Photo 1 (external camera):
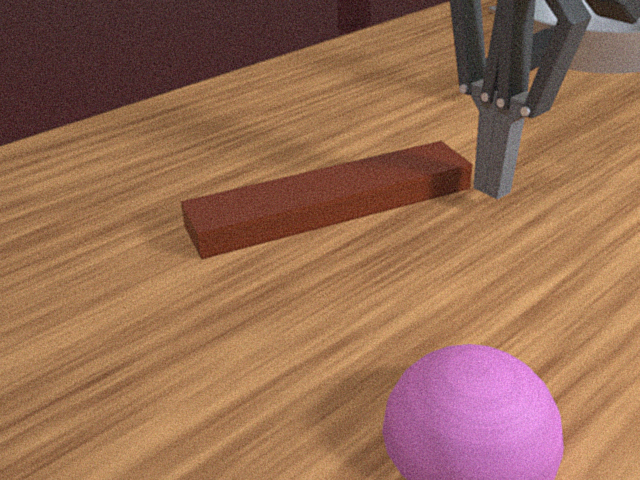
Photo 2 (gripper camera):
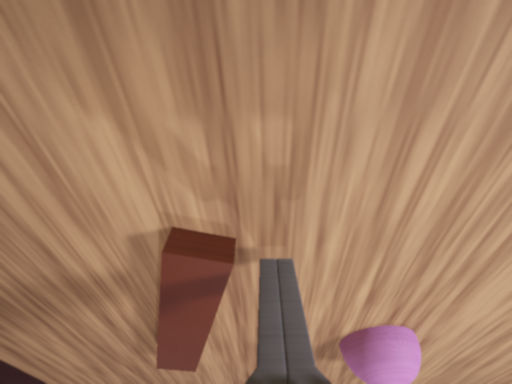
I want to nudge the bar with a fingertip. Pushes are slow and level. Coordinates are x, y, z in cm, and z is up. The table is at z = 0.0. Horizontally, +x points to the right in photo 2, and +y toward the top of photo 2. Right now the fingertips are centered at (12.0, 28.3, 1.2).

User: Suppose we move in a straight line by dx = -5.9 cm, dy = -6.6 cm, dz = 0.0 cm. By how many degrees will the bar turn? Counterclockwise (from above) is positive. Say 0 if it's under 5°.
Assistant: 16
